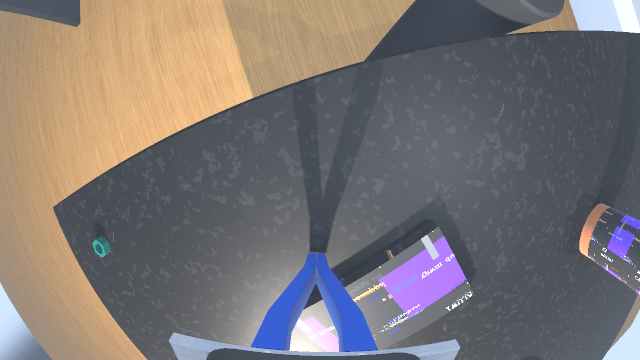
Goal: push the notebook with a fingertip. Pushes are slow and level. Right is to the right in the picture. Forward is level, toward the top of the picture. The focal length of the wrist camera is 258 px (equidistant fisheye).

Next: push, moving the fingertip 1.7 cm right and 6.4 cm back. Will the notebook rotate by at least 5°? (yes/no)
yes

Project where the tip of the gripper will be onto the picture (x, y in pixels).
[338, 327]

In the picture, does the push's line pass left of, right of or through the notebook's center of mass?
Left of it

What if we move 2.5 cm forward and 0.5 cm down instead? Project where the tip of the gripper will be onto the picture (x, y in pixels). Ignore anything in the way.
[316, 224]
